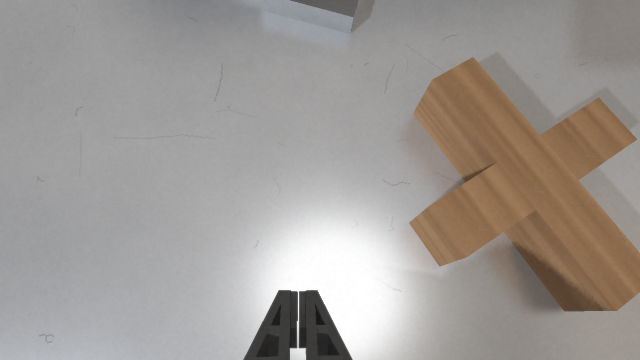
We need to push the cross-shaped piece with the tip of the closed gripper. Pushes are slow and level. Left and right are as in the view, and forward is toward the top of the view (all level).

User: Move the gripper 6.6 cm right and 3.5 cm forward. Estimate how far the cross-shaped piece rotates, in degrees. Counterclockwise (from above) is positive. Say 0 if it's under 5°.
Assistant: 0
